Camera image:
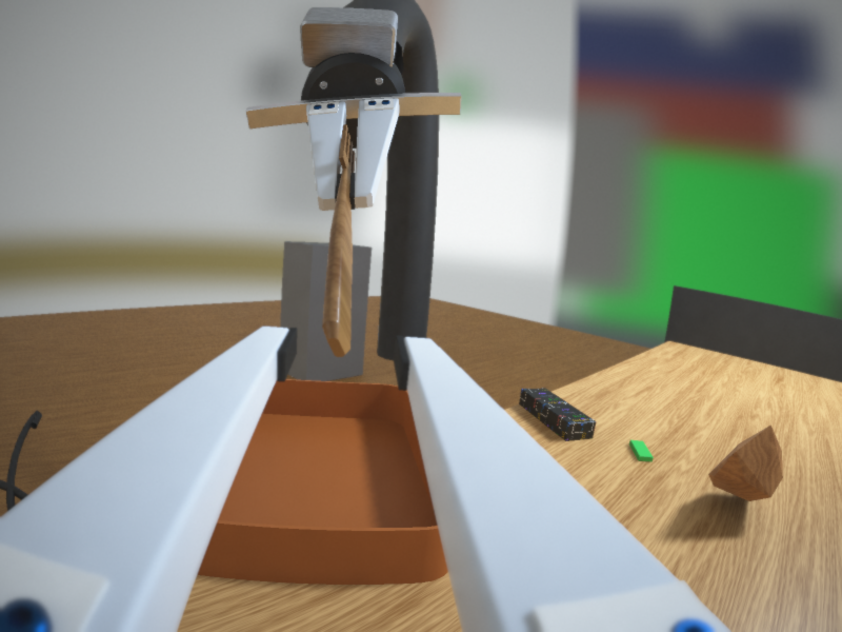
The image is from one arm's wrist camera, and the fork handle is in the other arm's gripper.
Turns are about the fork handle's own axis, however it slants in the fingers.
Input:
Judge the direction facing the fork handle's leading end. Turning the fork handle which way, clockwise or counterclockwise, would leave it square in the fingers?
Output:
clockwise

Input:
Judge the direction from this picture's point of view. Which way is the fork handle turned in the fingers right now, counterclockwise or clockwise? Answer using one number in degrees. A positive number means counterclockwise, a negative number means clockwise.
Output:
+10
